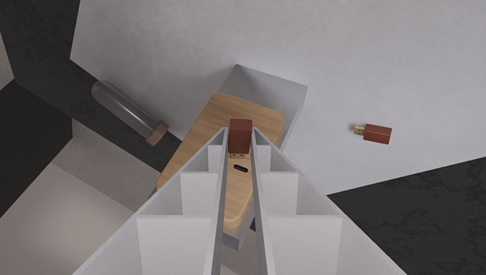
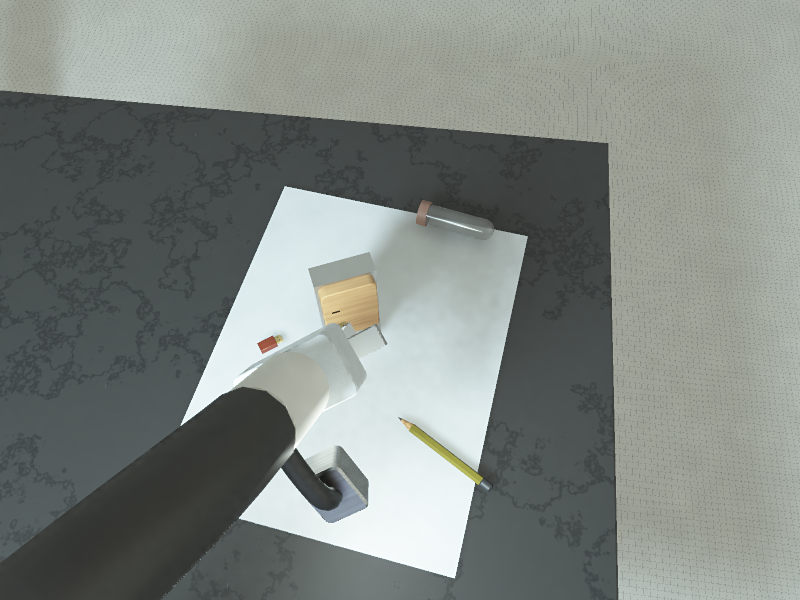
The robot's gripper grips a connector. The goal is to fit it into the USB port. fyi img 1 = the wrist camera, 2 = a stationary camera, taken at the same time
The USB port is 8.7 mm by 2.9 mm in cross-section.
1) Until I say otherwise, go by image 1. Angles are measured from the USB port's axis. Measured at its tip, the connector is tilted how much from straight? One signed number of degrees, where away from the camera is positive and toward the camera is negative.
-7°

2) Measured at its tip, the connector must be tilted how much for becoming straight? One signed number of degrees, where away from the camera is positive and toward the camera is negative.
+7°

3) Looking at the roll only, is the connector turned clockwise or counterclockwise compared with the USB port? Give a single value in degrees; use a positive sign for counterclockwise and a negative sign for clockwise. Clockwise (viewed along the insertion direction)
24

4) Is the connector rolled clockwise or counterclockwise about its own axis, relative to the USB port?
counterclockwise

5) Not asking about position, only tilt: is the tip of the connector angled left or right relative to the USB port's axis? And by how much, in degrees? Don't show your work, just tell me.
left, 4°

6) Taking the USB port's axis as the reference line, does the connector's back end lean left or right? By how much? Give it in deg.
right, 4°

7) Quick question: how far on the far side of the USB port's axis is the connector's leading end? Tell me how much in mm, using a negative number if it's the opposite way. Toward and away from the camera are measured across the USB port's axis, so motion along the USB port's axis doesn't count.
-0.7

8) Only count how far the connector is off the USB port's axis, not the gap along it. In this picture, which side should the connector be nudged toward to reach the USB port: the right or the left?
It should be nudged toward the right.
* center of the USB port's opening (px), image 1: (240, 168)
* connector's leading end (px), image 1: (237, 157)
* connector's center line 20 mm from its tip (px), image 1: (240, 130)
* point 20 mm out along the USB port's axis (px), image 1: (241, 148)
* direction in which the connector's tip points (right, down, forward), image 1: [-0.08, 0.68, 0.73]
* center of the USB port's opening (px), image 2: (336, 312)
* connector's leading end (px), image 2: (341, 323)
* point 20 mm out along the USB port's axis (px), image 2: (342, 331)
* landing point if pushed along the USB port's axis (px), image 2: (337, 310)
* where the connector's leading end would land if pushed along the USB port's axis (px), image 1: (237, 169)
